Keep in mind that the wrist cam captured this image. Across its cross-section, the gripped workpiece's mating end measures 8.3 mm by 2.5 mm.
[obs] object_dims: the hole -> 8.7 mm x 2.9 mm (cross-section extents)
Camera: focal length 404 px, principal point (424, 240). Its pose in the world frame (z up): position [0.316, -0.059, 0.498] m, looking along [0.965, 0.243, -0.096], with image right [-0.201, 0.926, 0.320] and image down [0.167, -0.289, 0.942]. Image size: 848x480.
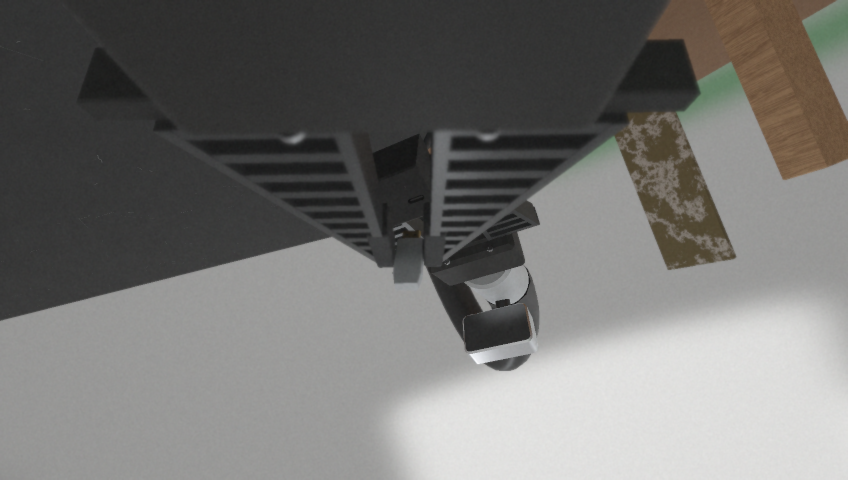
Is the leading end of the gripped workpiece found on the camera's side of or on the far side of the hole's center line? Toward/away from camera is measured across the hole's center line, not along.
far side
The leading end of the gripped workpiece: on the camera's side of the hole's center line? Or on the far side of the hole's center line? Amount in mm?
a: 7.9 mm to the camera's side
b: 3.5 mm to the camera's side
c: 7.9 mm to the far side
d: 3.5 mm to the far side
d
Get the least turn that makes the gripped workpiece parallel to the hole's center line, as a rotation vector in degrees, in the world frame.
[0, -1, 0]
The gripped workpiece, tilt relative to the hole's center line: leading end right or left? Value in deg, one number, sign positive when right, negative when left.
0
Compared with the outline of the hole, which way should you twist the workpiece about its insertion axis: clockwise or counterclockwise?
Twist it counterclockwise.
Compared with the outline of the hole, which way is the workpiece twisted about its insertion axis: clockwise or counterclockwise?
It's twisted clockwise.
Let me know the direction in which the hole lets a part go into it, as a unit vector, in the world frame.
[0.62, 0.41, -0.67]
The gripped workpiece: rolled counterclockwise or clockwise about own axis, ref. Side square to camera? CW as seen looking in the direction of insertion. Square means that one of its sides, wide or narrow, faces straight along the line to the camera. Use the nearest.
counterclockwise
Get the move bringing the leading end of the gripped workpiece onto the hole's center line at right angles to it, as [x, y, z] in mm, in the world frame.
[-2.8, 0.9, -2.0]
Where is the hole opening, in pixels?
(416, 199)
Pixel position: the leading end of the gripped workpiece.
(411, 232)
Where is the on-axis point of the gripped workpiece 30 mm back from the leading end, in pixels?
(407, 280)
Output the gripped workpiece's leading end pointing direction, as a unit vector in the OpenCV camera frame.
[0.04, -0.66, 0.75]
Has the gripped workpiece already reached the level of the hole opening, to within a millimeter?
no
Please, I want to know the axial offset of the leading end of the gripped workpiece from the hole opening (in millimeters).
21.0 mm
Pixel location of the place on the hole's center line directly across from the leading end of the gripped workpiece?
(413, 226)
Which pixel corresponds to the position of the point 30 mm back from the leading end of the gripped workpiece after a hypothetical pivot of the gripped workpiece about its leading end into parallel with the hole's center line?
(406, 279)
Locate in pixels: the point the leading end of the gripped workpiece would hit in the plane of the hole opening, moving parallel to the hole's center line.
(414, 205)
